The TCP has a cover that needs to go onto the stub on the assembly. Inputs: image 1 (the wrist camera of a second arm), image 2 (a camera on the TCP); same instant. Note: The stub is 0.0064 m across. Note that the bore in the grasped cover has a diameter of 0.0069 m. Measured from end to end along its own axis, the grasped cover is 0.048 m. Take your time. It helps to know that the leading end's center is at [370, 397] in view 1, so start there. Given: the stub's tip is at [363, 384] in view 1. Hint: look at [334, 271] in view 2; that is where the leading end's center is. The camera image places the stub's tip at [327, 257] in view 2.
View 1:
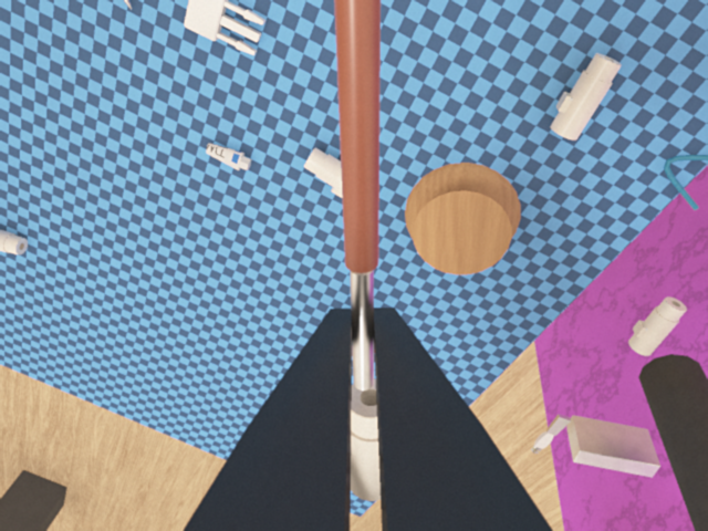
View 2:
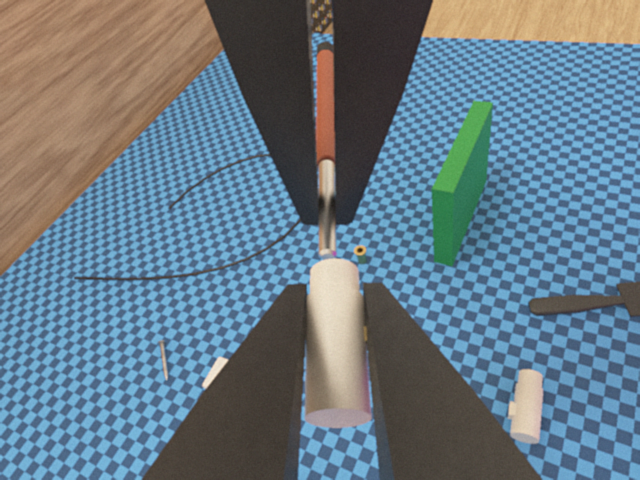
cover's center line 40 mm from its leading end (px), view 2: [337, 390]
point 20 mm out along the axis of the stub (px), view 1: [364, 424]
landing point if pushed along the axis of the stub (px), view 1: [370, 384]
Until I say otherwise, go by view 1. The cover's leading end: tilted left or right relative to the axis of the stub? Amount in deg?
0°
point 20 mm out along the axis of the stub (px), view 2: [328, 308]
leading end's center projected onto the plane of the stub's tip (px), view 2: [334, 257]
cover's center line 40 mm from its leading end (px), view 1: [371, 466]
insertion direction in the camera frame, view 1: [-0.02, -0.80, -0.60]
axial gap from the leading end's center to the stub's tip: 6 mm
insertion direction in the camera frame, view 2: [0.00, -0.79, 0.61]
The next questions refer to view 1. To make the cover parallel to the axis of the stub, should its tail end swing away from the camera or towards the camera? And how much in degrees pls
towards, 1°
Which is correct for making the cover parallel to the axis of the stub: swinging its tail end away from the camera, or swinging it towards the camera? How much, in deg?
towards, 1°
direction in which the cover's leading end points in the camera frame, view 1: [-0.02, -0.78, -0.62]
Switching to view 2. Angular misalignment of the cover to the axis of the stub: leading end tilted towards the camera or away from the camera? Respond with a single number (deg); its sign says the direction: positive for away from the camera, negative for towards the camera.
-1
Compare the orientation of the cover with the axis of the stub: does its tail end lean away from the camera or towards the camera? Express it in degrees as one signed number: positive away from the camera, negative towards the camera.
1
